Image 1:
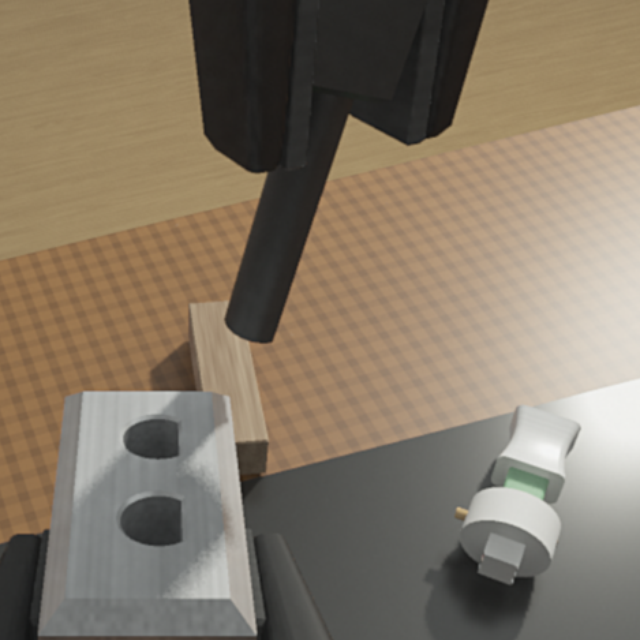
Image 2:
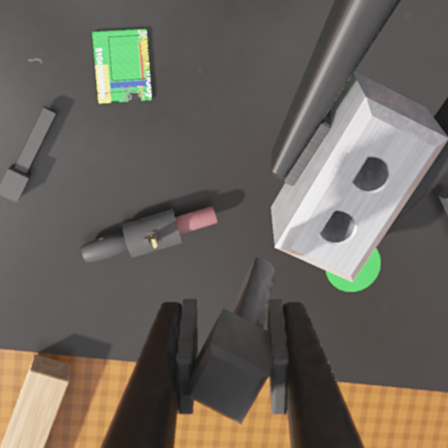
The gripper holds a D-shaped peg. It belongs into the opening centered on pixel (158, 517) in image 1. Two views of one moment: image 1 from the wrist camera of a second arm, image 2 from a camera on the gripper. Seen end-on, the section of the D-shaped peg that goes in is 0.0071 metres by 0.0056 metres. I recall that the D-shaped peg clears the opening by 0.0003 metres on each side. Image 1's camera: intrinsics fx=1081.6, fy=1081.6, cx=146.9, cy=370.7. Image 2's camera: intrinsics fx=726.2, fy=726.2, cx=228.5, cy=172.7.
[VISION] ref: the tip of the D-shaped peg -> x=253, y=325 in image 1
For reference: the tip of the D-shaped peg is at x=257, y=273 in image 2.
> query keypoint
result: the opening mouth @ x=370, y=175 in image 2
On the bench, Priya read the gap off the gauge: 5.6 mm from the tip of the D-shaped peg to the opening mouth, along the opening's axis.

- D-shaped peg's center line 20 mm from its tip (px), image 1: x=301, y=174
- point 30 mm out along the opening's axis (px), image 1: x=160, y=241
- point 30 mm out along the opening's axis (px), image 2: x=400, y=248
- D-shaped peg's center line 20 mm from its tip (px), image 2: x=245, y=315
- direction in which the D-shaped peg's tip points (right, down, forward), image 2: [0.15, -0.25, 0.96]
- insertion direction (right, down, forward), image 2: [0.01, -0.41, 0.91]
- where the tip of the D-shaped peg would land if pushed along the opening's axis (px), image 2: x=257, y=259
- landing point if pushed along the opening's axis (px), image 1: x=251, y=365
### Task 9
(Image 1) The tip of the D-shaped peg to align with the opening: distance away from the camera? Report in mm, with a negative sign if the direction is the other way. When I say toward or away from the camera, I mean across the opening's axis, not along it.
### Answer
-28.8
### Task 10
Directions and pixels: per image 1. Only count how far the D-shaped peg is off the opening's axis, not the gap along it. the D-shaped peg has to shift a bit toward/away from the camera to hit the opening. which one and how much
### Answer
toward, 28.8 mm
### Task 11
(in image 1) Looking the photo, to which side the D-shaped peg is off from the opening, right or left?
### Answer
Right
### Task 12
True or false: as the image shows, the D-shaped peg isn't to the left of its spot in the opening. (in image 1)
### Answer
True
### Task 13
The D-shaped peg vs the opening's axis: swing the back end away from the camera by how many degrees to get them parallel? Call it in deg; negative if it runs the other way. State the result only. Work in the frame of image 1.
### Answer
4
